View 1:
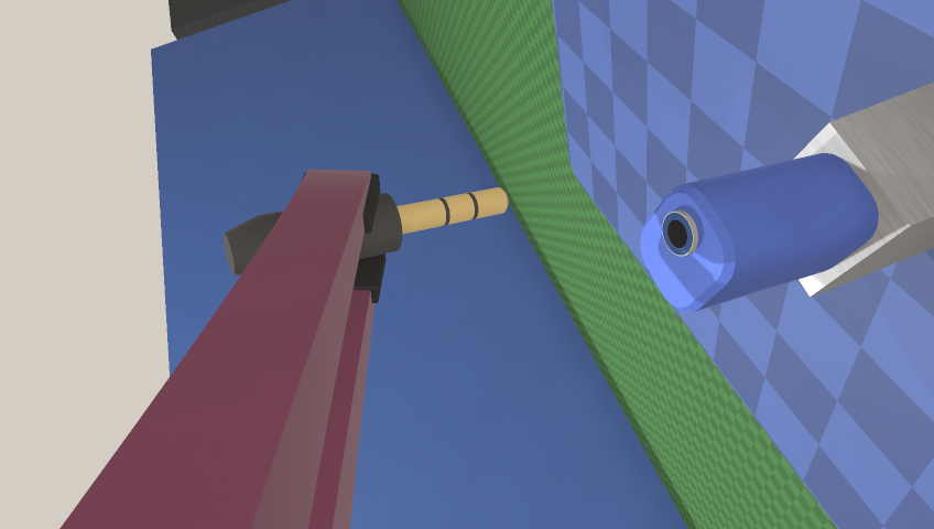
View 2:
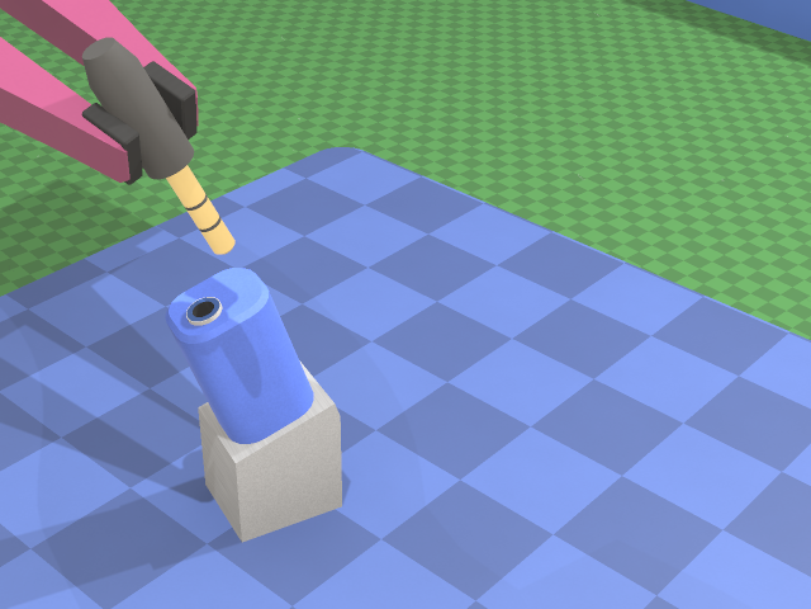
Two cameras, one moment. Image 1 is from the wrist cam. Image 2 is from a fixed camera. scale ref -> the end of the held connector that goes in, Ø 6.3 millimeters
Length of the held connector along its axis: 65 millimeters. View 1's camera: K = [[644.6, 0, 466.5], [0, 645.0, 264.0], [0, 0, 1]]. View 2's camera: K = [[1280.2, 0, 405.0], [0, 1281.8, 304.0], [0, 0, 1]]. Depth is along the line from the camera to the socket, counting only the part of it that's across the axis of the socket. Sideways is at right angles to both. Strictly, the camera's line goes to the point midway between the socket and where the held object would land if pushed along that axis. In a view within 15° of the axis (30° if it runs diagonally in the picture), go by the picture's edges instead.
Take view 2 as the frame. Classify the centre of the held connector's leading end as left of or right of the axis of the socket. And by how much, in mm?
12.7 mm right
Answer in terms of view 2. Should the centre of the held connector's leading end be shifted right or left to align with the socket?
Left
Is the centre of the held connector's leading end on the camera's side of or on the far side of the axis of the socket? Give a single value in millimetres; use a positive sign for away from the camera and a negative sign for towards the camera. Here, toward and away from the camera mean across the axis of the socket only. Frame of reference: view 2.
-23.0
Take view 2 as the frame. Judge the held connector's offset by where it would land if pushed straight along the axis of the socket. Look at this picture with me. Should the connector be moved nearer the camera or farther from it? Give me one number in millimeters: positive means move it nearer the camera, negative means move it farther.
-23.0 mm
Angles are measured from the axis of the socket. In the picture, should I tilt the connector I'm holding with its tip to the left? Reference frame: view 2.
Yes
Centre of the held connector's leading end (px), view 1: [503, 199]
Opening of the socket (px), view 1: [677, 233]
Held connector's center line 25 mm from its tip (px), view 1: [410, 218]
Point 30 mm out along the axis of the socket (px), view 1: [565, 262]
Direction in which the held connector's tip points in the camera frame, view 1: [0.87, -0.21, 0.45]
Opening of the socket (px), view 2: [203, 309]
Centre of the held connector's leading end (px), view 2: [225, 248]
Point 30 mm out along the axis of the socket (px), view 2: [164, 231]
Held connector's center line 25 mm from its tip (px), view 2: [180, 177]
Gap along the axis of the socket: 32.1 mm
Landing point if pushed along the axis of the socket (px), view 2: [265, 335]
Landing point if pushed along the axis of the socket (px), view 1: [613, 176]
